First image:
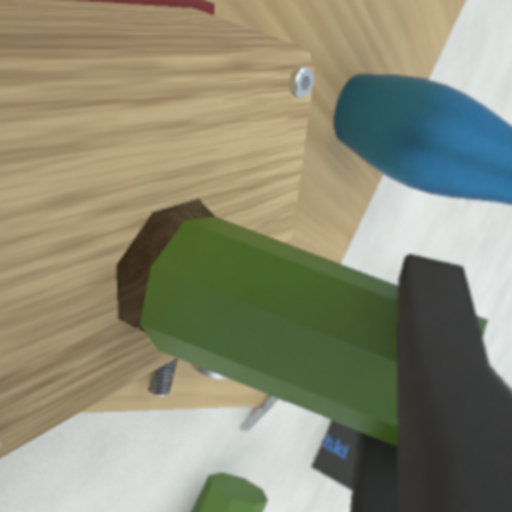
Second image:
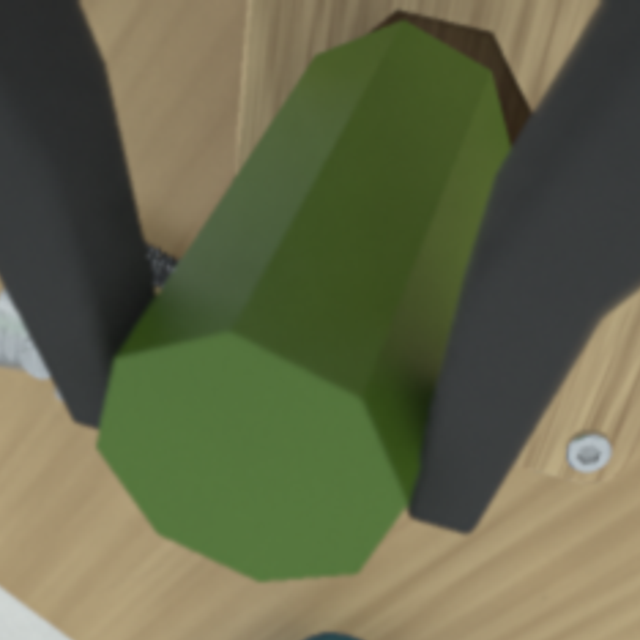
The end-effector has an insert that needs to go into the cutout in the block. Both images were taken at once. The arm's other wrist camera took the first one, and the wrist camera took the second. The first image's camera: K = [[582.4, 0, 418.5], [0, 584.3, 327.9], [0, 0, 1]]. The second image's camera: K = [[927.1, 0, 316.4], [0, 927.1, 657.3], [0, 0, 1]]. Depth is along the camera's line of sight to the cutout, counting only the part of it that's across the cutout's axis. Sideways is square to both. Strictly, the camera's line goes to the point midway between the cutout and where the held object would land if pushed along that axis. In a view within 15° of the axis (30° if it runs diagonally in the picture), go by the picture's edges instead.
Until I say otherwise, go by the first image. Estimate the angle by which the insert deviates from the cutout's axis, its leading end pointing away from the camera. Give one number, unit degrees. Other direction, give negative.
-10

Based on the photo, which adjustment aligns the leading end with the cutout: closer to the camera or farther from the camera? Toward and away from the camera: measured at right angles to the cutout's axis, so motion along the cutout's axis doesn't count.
Closer

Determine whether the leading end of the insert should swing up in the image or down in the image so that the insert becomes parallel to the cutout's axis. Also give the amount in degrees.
Up, 6°

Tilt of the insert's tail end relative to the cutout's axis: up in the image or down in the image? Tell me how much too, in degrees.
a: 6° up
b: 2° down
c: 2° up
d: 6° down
a

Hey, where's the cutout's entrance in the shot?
[175, 268]

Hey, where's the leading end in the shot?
[187, 282]

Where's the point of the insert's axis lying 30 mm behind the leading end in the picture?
[350, 346]

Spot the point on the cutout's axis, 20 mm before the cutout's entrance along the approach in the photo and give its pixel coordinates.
[270, 317]

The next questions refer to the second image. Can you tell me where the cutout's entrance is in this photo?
[417, 149]

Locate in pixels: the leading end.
[397, 154]

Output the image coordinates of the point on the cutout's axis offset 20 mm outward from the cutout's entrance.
[385, 211]

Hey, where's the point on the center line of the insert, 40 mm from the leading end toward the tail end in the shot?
[285, 393]

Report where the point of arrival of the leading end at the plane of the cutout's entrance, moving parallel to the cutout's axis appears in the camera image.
[401, 148]

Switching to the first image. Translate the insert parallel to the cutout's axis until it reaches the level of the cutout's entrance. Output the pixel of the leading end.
[176, 277]

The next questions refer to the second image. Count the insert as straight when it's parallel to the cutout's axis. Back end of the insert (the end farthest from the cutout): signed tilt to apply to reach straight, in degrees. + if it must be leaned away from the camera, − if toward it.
-11°

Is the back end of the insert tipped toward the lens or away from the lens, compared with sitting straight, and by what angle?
Away from the lens, 11°
